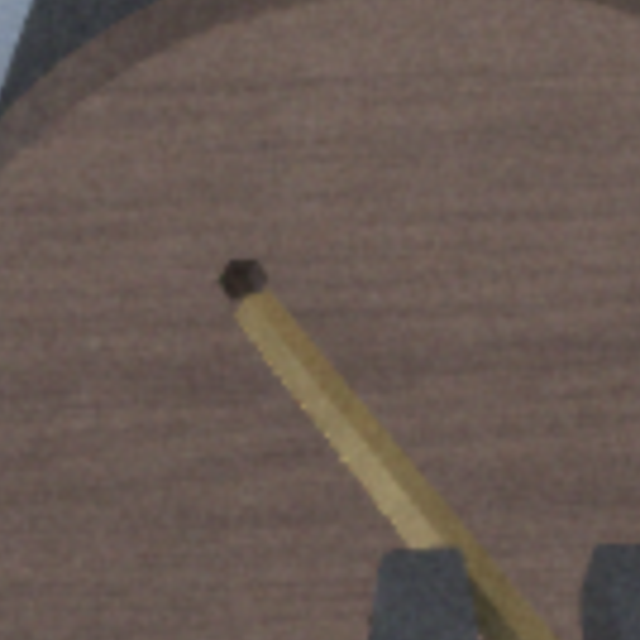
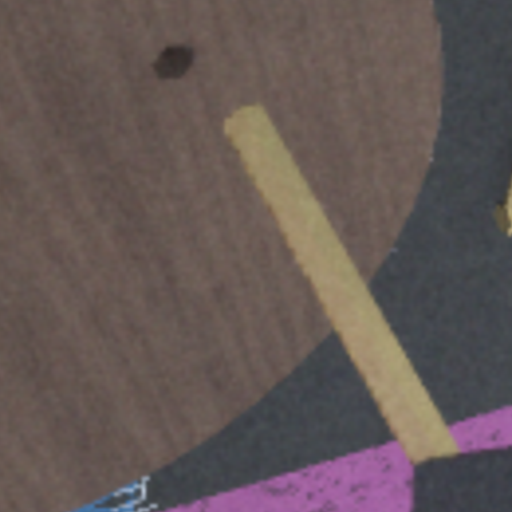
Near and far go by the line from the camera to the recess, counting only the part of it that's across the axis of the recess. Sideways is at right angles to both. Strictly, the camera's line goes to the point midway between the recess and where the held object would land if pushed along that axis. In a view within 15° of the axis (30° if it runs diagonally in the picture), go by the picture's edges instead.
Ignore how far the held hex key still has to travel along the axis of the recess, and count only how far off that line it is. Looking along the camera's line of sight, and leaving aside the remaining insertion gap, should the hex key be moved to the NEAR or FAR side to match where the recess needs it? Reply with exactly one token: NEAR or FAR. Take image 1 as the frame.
FAR
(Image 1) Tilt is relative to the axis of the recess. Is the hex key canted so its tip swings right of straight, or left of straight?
Left
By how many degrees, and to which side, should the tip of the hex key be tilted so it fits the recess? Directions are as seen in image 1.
15° to the right
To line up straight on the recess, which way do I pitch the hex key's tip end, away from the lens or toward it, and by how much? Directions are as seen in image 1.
Away from the lens, 5°
